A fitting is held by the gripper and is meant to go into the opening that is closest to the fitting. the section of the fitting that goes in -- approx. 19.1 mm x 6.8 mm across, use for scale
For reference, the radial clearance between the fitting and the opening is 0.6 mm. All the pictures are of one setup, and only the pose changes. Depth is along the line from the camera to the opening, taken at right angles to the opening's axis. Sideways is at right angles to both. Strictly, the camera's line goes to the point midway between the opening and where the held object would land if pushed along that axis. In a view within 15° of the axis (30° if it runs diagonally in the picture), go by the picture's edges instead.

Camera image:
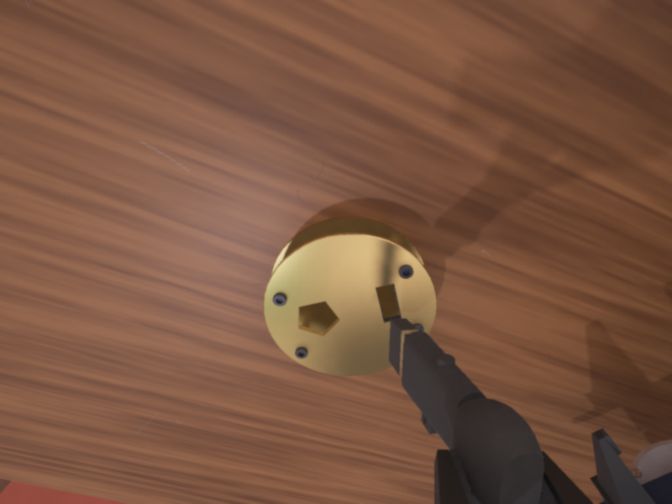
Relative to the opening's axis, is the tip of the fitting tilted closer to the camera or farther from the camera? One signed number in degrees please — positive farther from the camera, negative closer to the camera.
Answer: 12

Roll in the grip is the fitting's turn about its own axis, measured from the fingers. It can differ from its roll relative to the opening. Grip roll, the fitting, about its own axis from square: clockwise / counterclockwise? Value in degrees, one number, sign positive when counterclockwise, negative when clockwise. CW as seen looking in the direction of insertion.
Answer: 0

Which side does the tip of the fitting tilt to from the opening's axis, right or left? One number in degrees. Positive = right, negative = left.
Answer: -15

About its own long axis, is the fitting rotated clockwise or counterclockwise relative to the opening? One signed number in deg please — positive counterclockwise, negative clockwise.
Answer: -16
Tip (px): [396, 338]
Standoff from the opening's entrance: 20 mm

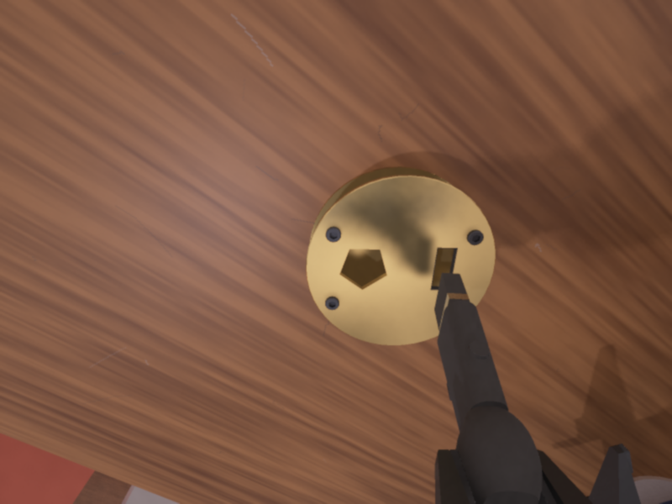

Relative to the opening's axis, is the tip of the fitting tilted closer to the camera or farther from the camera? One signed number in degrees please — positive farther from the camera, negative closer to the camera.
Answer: -4

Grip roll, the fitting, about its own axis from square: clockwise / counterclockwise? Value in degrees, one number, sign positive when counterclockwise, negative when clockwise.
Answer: 0

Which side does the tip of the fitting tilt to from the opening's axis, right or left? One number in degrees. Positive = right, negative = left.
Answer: 10

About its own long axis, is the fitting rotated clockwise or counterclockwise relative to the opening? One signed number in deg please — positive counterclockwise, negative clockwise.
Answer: 1
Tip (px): [446, 291]
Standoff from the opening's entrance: 16 mm

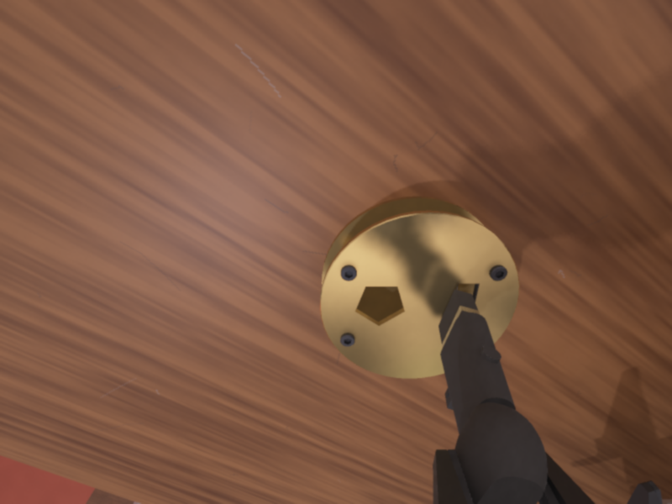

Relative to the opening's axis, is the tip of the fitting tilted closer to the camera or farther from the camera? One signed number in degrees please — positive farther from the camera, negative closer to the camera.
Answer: 6

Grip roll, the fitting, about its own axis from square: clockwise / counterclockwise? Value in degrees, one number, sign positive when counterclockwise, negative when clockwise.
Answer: -12

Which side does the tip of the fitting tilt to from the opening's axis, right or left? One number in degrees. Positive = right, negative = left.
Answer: 7

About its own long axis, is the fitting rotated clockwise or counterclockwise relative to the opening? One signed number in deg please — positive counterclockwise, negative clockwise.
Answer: -12
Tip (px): [454, 309]
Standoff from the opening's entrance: 3 mm

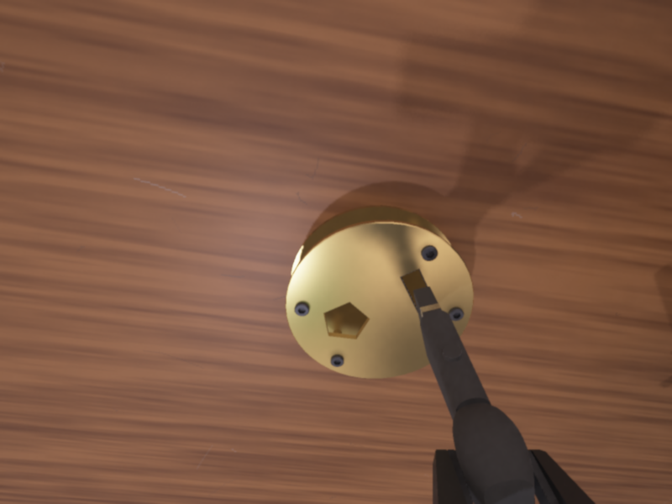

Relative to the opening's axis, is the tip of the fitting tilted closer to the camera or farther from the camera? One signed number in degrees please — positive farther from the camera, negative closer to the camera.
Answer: 0

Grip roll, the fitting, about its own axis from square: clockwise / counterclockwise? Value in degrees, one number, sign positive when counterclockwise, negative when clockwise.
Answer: 16

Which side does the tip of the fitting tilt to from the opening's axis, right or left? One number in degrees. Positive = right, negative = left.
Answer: 0

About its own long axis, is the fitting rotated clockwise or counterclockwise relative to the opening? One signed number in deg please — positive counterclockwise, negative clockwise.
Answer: -11
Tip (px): [424, 306]
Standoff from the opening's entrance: 8 mm
